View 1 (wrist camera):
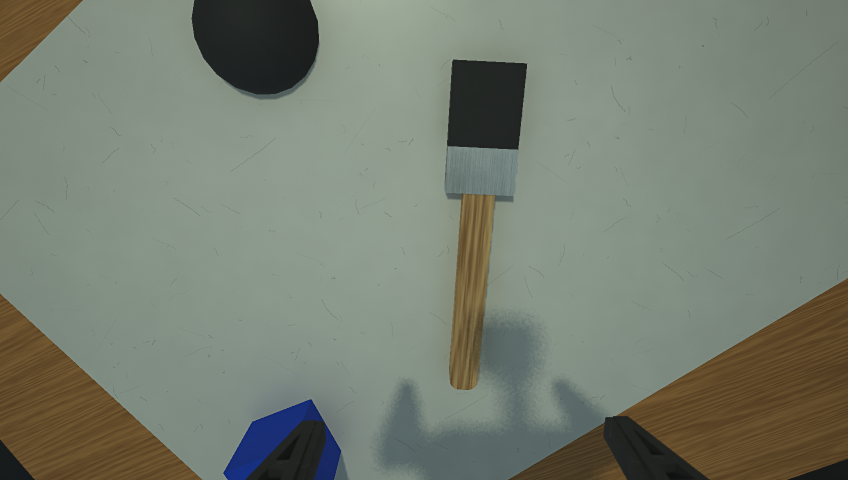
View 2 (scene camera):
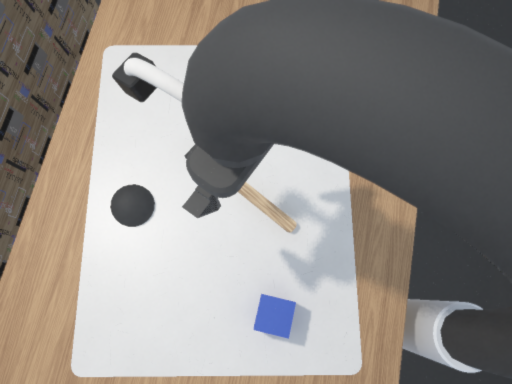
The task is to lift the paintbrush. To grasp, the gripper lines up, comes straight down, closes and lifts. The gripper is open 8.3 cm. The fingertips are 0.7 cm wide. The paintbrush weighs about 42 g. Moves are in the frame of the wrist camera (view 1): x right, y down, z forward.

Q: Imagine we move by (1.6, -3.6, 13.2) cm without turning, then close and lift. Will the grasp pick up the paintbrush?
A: No.

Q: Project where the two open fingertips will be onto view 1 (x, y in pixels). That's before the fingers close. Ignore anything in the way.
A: (400, 275) and (540, 273)

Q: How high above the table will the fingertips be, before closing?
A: 1.5 cm
